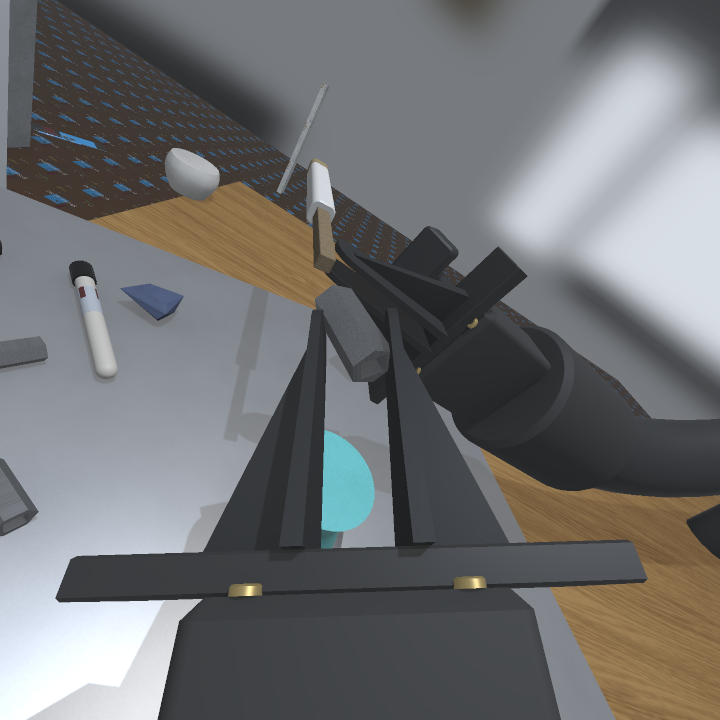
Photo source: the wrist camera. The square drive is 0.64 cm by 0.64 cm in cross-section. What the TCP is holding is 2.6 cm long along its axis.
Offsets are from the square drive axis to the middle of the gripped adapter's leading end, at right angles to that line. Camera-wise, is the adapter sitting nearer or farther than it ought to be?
nearer

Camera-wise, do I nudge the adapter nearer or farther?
farther

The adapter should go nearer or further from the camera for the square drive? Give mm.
Further, 3.1 mm.

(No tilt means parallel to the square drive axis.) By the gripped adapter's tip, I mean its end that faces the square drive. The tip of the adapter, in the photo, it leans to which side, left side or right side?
left

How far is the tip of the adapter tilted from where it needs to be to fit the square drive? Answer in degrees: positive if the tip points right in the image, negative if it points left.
-18°

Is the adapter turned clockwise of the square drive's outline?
No.

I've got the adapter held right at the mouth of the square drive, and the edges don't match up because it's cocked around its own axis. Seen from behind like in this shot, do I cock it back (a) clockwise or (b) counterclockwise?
a

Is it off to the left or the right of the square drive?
right

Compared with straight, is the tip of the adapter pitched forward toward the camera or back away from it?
The tip is pitched forward toward the camera.

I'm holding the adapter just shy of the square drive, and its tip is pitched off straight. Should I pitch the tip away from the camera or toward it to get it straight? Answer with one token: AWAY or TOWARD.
AWAY
